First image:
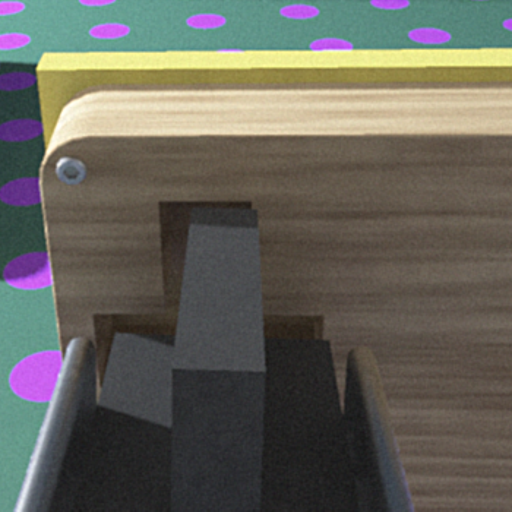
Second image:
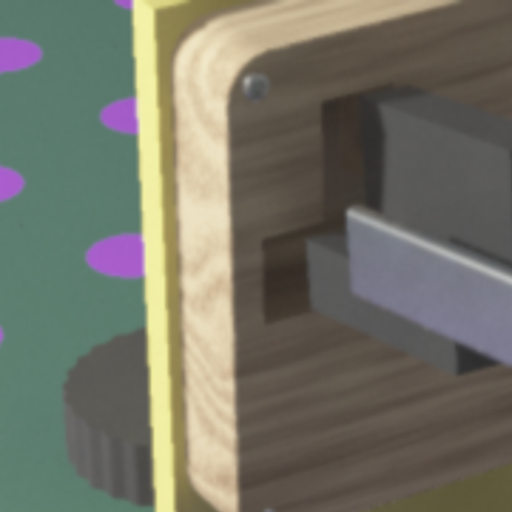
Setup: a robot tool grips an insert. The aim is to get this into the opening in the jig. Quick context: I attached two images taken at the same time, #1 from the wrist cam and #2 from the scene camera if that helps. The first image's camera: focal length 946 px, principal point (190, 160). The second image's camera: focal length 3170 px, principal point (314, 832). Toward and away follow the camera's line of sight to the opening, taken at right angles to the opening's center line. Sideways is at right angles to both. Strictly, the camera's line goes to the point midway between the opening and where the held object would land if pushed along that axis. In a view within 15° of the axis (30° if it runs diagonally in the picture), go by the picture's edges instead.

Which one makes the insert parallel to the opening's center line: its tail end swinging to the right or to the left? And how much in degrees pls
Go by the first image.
0°
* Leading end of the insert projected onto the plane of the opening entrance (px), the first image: (223, 285)
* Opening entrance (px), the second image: (358, 196)
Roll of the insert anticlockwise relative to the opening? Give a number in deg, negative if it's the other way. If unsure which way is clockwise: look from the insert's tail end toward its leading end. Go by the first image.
-2
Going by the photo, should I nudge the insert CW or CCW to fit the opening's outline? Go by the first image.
Nudge it 2° CCW.
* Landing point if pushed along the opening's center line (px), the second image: (371, 176)
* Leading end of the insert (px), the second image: (390, 189)
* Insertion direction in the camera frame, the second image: [-0.52, -0.51, 0.69]
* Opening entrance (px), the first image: (207, 301)
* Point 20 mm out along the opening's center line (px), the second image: (421, 241)
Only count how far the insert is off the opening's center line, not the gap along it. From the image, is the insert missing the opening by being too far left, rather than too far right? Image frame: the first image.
No
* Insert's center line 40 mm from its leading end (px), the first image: (216, 469)
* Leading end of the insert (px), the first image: (222, 308)
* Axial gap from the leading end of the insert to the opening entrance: 6.0 mm
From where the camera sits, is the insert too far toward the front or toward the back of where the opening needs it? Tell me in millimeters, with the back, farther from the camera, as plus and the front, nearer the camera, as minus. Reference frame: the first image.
-3.3 mm
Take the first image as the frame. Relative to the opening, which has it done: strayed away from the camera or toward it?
toward
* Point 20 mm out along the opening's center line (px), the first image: (203, 384)
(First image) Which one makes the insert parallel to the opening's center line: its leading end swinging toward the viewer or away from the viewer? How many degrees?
Toward, 10°
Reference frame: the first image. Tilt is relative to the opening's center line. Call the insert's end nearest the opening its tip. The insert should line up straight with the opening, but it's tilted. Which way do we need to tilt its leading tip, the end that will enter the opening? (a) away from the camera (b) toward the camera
b
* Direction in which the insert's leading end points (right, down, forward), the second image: [-0.51, -0.37, 0.78]
